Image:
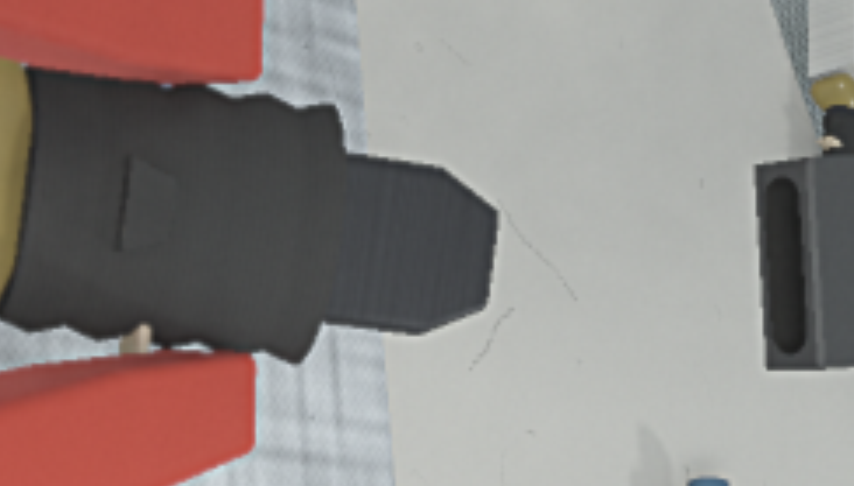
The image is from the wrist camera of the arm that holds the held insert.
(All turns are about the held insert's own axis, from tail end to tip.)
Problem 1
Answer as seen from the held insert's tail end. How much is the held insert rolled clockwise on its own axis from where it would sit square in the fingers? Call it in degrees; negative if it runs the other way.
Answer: 0
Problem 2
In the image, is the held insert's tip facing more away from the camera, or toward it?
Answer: Away
